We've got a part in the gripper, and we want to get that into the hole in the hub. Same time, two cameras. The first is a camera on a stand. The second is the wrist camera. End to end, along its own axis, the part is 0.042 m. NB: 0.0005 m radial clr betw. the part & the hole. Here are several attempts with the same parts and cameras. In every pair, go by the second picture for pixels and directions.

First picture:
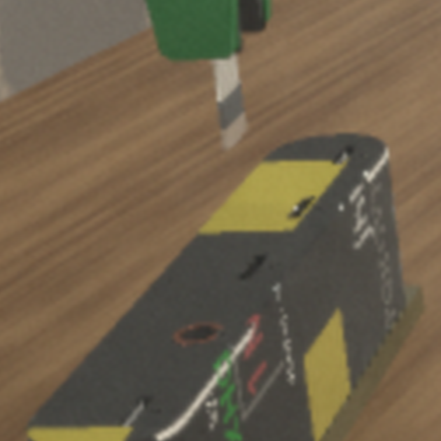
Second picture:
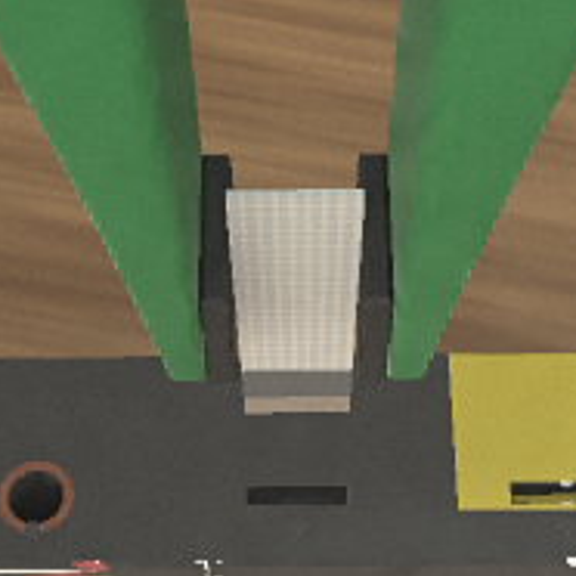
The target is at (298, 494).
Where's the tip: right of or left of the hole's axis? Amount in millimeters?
0.0 mm
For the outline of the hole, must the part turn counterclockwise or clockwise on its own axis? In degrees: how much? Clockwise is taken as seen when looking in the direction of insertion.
0°
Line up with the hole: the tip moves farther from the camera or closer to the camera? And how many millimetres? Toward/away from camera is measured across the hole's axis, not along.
0.0 mm
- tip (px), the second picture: (297, 407)

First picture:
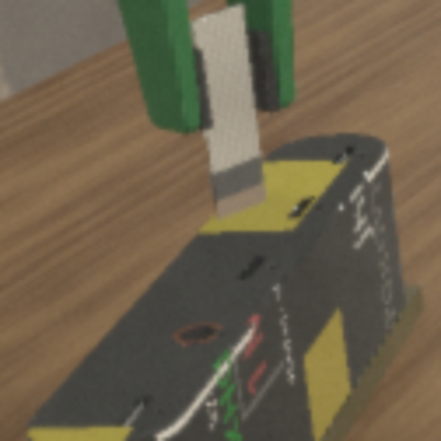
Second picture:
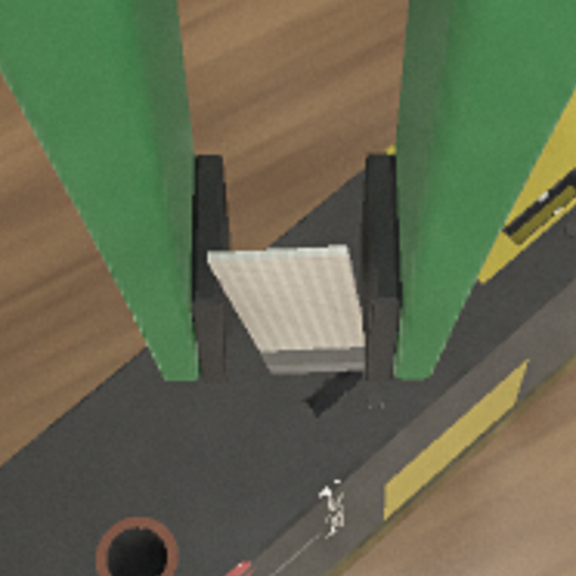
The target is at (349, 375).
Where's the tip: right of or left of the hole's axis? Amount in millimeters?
2.9 mm left
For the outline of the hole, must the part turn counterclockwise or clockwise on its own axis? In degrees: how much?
41° counterclockwise
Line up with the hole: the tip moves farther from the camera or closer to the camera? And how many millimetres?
3.7 mm farther
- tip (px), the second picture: (322, 366)

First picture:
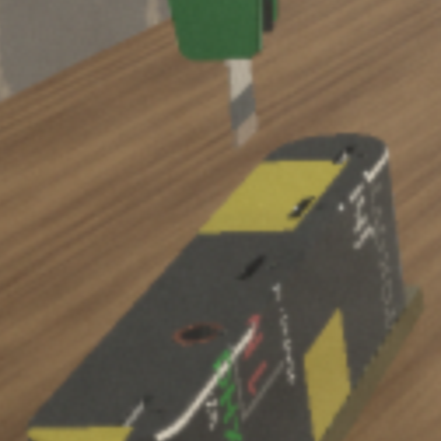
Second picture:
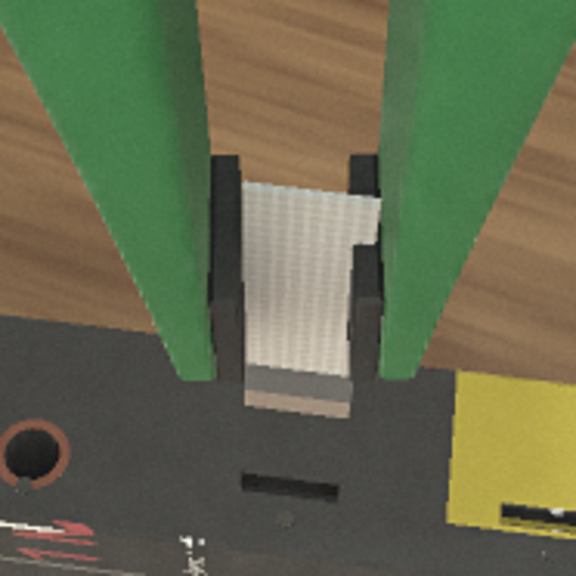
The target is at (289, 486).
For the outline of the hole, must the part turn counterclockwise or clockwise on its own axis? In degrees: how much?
1° counterclockwise
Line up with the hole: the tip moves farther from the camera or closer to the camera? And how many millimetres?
2.1 mm farther
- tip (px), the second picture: (297, 406)

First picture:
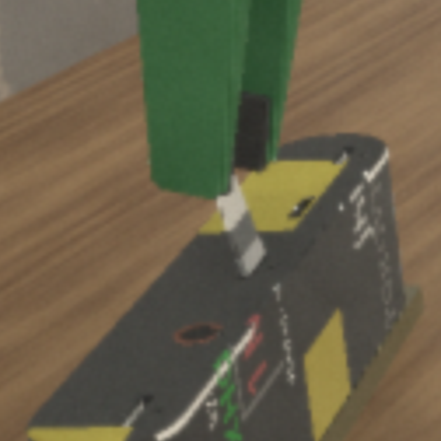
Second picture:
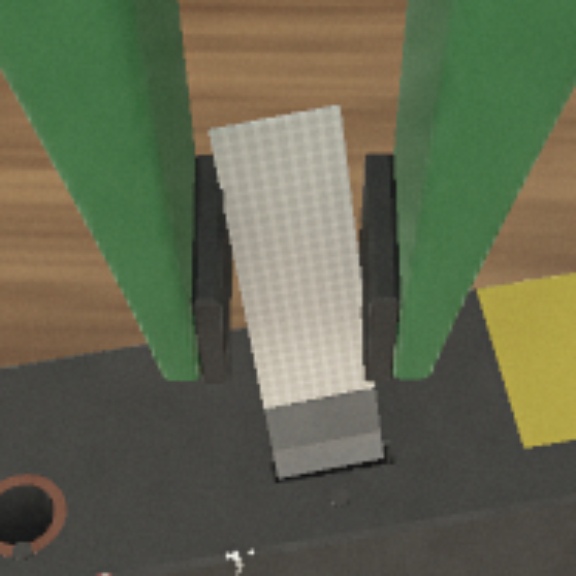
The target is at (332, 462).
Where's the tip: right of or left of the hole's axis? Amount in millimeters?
0.3 mm left
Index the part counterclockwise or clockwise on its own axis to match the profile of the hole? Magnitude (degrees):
0°
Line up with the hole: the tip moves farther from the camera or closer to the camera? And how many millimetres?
0.4 mm farther
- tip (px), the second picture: (330, 463)

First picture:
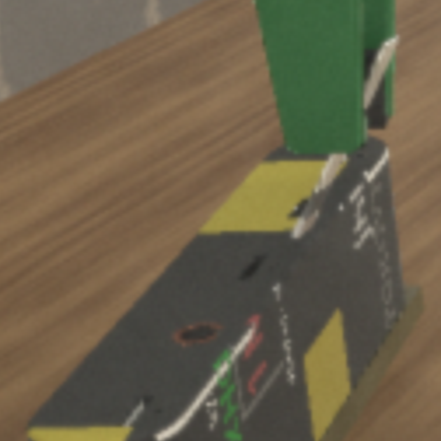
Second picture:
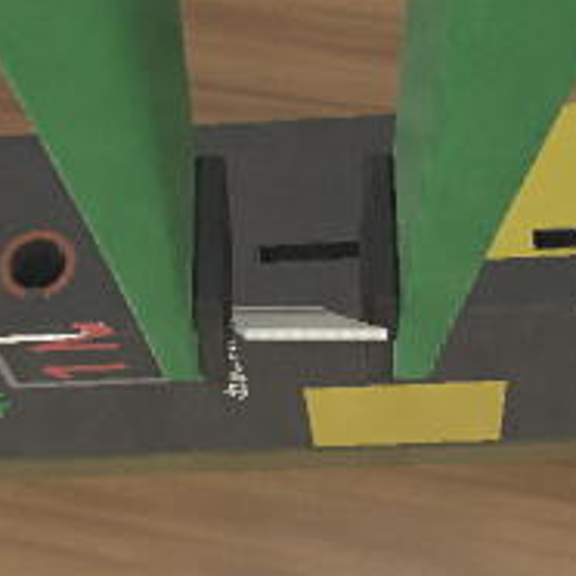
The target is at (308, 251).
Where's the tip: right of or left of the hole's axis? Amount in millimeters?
5.5 mm left
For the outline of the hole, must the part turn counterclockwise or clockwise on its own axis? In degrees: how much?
0°
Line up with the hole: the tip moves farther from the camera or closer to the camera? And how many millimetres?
11.7 mm farther
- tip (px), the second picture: (269, 313)
